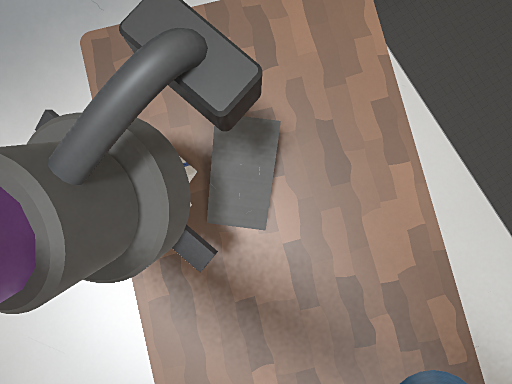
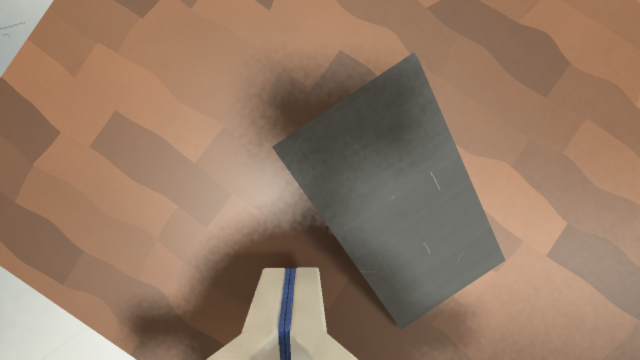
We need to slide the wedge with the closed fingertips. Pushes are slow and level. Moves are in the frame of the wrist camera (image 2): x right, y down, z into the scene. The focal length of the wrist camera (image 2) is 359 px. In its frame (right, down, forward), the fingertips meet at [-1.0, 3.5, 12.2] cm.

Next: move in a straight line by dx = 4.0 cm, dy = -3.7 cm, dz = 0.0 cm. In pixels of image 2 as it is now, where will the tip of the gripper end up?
[409, 174]

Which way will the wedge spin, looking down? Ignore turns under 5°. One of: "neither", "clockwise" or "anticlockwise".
anticlockwise

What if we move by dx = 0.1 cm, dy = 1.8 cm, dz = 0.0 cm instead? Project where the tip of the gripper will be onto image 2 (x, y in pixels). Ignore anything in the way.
[294, 334]

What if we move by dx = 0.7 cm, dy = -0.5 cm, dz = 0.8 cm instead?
[312, 263]
